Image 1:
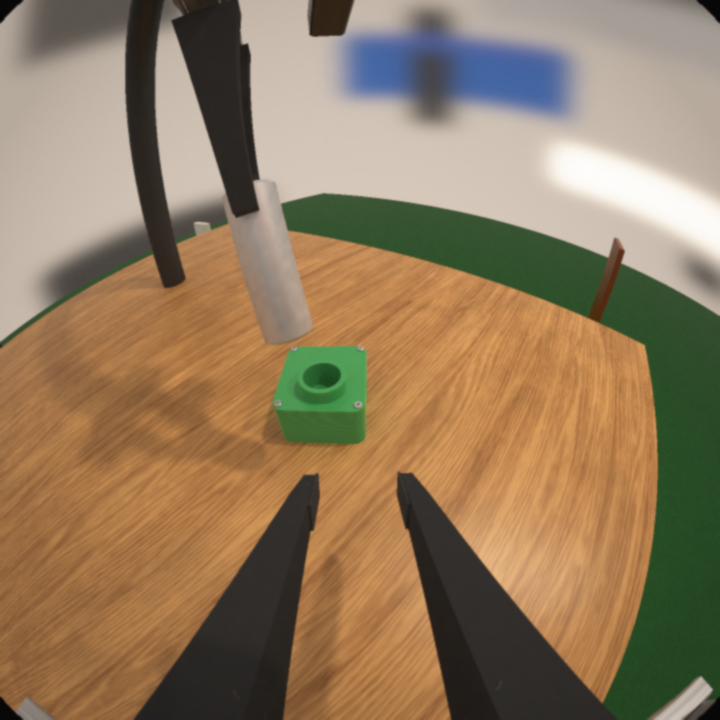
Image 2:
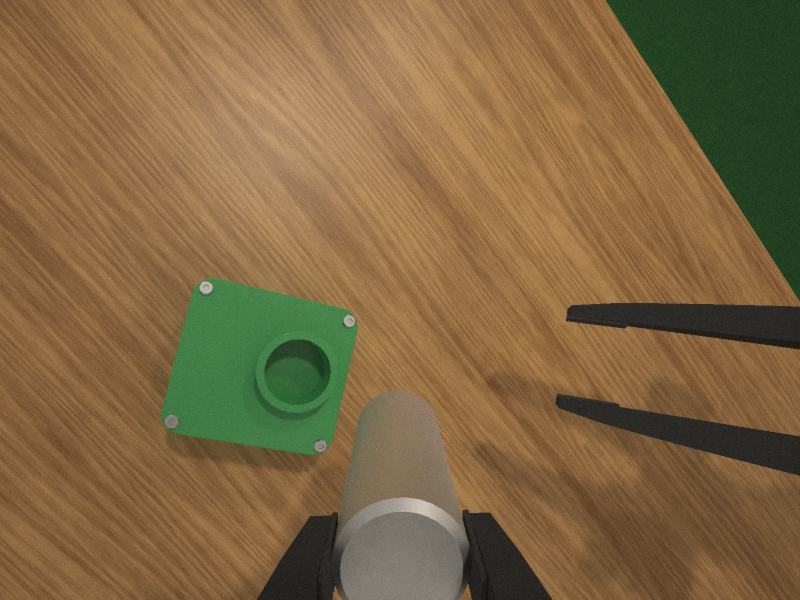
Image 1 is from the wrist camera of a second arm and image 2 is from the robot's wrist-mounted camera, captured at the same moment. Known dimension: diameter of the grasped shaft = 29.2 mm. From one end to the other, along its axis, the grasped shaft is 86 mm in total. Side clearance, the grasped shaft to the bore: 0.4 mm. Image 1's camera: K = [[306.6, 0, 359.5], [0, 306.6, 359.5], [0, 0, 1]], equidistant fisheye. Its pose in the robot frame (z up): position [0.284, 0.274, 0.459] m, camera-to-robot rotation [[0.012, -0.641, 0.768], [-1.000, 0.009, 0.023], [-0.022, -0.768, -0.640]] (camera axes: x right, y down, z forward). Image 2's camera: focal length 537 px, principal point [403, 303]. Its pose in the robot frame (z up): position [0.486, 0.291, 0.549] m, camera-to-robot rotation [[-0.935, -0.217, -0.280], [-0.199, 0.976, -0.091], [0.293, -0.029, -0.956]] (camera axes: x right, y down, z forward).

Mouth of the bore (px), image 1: [321, 375]
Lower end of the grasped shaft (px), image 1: [289, 335]
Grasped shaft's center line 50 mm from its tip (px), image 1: [264, 250]
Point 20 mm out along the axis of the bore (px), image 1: [318, 355]
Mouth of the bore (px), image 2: [298, 372]
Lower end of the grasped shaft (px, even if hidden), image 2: [397, 428]
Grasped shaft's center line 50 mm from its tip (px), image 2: [399, 490]
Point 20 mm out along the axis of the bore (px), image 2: [303, 376]
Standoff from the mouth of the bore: 60 mm
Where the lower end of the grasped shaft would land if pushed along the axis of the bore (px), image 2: [361, 403]
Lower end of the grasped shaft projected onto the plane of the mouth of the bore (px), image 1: [304, 406]

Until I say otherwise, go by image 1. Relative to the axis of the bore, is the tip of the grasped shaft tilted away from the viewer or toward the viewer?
Toward

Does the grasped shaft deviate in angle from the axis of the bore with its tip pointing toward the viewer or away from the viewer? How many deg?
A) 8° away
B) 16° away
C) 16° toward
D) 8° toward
C

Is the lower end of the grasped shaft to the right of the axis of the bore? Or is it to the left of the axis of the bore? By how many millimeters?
Left, 17 mm

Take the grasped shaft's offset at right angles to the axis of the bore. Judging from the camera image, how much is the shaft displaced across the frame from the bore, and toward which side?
17 mm toward the left

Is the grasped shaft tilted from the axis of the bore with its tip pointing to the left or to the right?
Right

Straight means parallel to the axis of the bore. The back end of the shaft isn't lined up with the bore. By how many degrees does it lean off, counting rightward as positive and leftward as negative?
-7°

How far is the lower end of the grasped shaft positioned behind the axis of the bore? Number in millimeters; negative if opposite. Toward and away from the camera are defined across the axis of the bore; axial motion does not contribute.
-29

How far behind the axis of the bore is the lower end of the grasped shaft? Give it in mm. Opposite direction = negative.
-29

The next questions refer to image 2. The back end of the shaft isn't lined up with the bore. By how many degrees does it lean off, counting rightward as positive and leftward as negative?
-16°
